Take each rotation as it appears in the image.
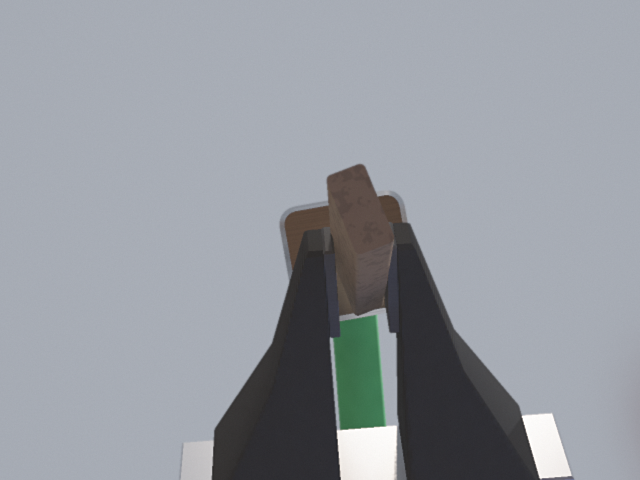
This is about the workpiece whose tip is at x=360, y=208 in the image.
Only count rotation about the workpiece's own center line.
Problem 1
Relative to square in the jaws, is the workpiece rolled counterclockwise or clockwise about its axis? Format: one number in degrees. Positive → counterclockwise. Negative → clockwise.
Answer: 17
